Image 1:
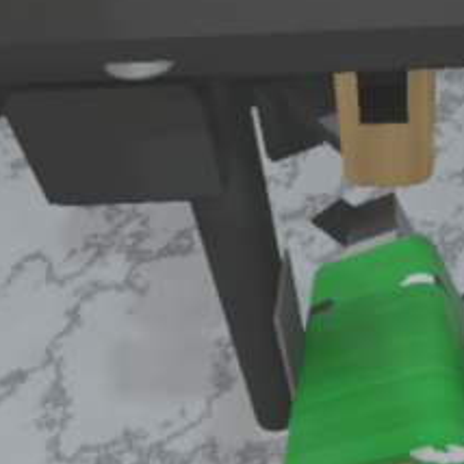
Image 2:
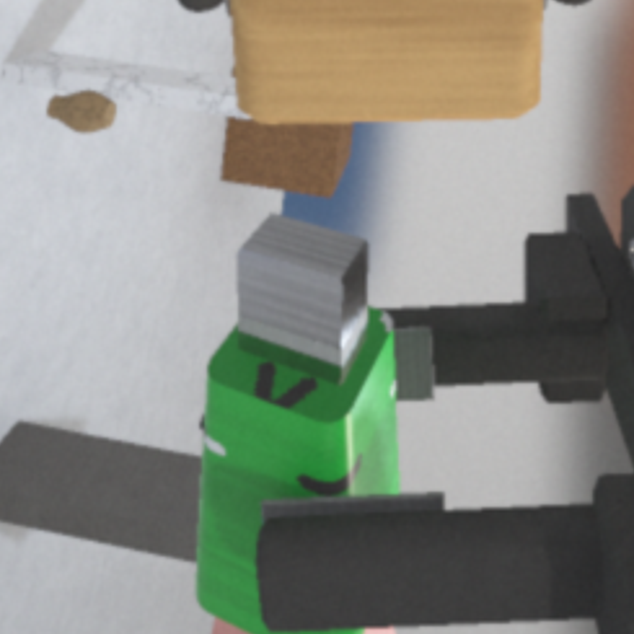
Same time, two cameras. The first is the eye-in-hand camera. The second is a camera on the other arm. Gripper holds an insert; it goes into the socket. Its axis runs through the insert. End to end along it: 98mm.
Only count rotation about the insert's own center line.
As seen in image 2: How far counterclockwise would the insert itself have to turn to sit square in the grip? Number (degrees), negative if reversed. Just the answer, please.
21
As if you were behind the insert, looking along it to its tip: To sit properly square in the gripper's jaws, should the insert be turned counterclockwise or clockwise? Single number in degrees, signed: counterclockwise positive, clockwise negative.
-21
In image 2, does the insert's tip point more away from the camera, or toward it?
toward
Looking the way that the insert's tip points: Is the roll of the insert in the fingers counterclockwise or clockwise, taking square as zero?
counterclockwise
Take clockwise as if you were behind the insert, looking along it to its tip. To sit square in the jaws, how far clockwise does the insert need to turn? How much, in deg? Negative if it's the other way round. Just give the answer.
21
